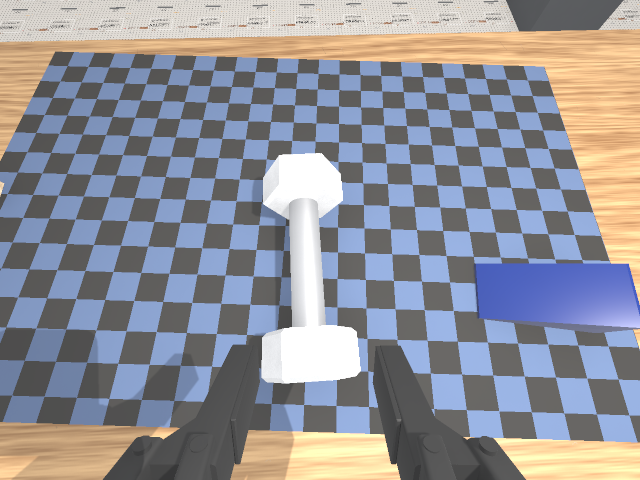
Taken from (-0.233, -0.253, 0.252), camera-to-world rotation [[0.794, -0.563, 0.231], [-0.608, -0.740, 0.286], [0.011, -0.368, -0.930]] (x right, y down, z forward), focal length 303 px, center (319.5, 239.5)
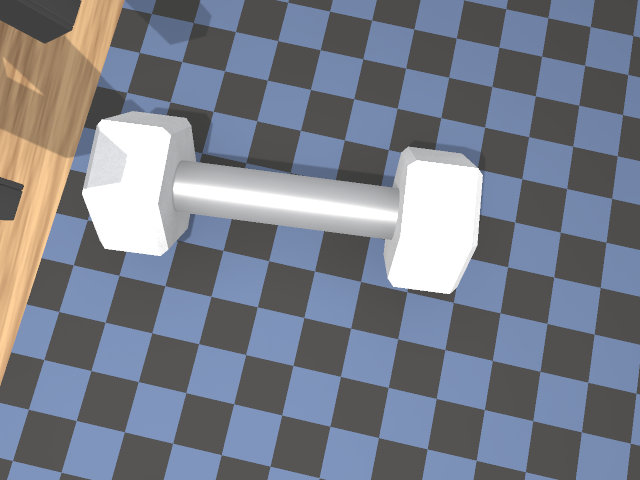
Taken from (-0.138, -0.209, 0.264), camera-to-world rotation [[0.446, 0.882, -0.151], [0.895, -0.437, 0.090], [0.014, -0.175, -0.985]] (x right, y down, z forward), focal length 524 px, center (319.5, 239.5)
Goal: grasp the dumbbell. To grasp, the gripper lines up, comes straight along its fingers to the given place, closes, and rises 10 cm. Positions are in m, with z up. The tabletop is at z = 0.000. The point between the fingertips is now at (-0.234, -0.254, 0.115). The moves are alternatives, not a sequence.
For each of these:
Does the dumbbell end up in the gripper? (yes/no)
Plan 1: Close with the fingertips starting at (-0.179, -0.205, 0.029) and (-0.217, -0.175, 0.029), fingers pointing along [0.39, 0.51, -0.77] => yes
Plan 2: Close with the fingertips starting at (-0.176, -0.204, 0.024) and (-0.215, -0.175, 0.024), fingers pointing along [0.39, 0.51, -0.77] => yes
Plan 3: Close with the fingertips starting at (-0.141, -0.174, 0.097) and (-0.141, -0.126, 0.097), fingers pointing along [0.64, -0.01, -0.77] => no
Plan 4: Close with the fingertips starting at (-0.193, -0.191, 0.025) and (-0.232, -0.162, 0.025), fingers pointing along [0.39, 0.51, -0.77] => no
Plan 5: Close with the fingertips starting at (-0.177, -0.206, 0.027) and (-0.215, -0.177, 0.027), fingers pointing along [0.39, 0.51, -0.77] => yes
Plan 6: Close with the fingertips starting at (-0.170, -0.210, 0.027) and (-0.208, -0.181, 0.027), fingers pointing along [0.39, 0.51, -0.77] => yes
